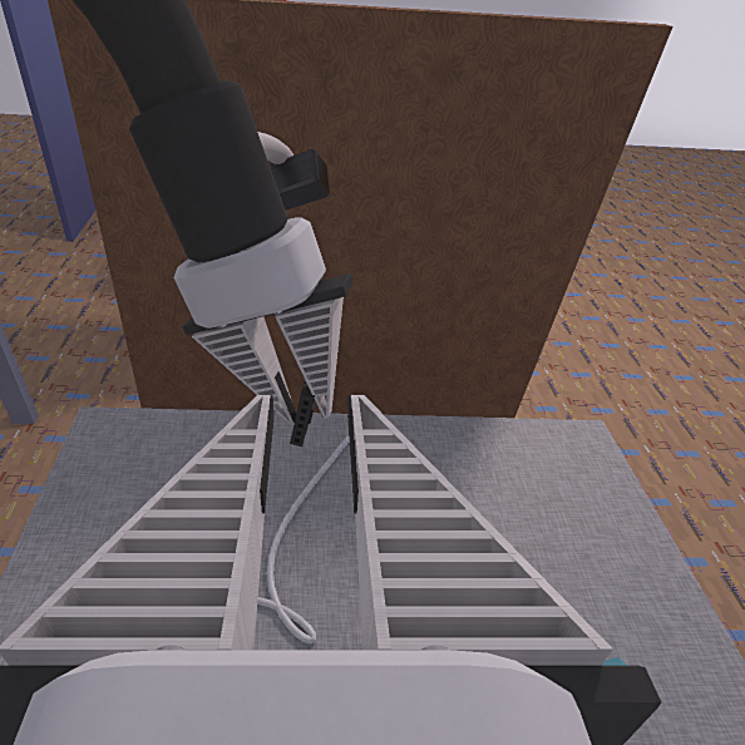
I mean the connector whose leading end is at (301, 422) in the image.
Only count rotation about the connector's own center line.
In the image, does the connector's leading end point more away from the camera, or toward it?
toward
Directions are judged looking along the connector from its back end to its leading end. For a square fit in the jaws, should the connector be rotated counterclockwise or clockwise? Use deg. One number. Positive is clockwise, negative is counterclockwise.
31.4
